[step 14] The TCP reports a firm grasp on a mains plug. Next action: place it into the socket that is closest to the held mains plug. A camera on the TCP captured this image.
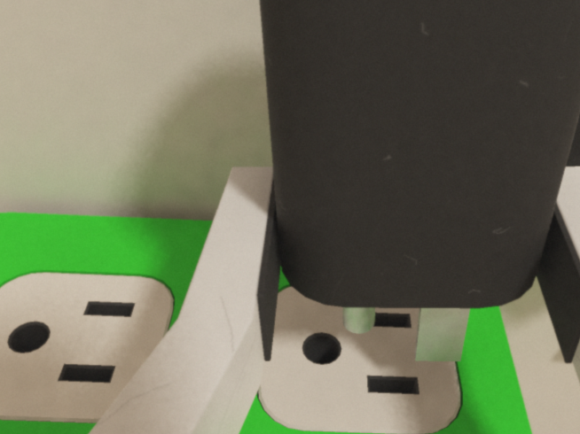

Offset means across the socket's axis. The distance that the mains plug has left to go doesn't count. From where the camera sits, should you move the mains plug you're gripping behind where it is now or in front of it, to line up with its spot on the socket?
Behind
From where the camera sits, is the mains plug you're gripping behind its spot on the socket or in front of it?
In front
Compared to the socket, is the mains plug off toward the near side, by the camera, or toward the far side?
Toward the near side, 0.9 mm.
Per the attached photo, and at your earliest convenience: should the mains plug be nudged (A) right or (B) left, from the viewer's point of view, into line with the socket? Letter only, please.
B
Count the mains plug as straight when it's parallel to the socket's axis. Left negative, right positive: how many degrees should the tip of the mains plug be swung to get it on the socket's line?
-4°
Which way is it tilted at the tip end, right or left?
right
